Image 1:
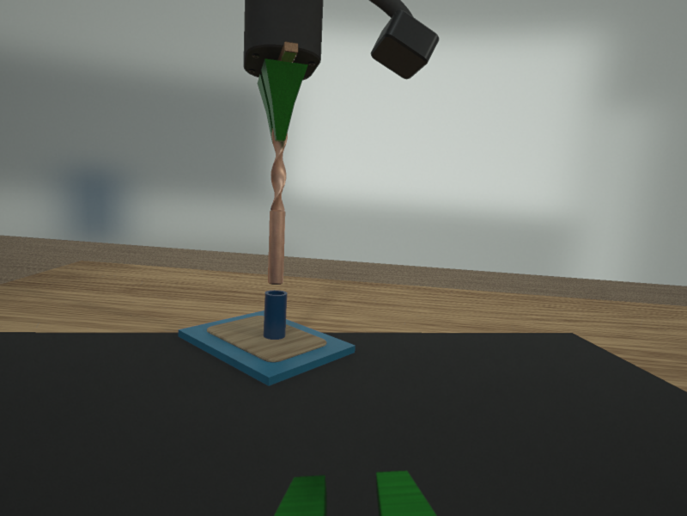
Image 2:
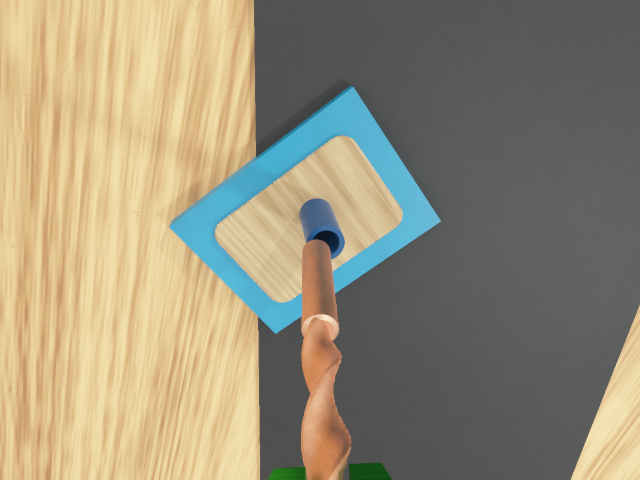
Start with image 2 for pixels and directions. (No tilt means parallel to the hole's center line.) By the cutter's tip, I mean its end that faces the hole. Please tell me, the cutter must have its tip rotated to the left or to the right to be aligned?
To the left.
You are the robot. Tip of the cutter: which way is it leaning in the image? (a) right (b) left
a
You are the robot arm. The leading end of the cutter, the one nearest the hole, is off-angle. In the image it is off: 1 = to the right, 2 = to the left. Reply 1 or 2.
1
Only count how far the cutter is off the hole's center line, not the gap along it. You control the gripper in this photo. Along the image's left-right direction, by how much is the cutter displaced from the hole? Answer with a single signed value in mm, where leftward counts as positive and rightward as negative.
+4.8 mm
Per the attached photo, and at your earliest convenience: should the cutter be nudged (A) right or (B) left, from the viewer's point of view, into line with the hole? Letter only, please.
A
